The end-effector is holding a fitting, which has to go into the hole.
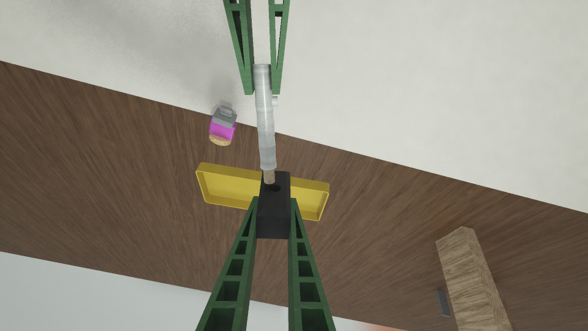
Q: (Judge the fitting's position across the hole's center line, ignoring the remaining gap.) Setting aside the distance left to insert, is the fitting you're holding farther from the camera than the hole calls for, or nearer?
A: Farther

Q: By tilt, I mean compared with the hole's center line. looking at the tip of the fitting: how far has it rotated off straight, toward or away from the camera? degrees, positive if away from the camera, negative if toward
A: -9°

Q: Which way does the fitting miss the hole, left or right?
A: left

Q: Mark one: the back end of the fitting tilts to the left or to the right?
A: left

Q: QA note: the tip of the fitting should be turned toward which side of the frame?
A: Left

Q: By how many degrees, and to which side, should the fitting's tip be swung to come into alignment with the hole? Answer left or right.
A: 5 degrees, left
